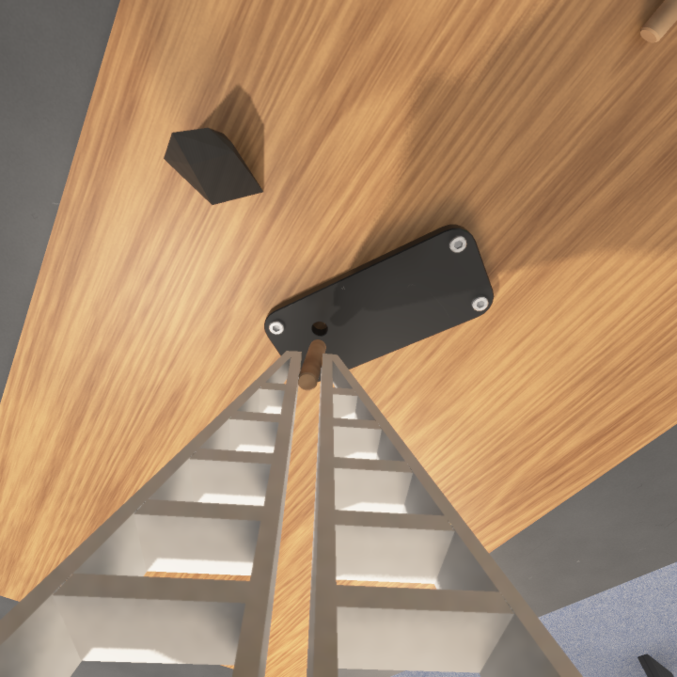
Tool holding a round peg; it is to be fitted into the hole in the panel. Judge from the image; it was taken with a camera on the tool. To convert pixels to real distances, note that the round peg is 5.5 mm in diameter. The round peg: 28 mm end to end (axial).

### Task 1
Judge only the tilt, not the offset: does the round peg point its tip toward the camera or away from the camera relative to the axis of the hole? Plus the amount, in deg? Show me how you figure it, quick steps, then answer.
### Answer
If it were straight, the round peg would be seen about 31° from end-on
It's seen about 21° from end-on
Its tail end leans 31 - 21 = 10° toward the camera, so its tip points away from the camera
Answer: away, 10 degrees
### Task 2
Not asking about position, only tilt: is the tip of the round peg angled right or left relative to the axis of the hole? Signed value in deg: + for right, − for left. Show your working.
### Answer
Tip at [318, 346]
20 mm back along its center line: [310, 370]
If it were straight, that would be at [313, 381]
The difference has a component of 4.0 px left
At about 3.44 px/mm, that's 4.0 / 3.44 = 1.2 mm
Its tail end leans asin(1.2 / 20) = 3° that way, so its tip points right
Answer: 3
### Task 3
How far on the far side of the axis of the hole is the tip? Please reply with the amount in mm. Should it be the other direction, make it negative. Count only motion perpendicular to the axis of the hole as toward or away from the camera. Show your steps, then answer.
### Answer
Tip at [318, 346], hole at [319, 328]
Gap along the axis ≈ 11.6 mm
Pushed straight in, it lands at [320, 330]
Its miss has a component of 1.4 px away from the camera
Scale that way ≈ 2.43 px/mm
Offset = 1.4 / 2.43 = 0.6 mm
Answer: 0.6
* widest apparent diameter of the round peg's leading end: 14 px
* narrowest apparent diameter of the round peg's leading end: 13 px
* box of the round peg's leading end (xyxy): [311, 340, 324, 353]
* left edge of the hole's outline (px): [311, 327]
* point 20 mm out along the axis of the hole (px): [315, 358]
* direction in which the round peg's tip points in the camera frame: [0.06, -0.32, 0.94]
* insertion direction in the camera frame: [0.03, -0.49, 0.87]
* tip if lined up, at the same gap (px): [317, 345]
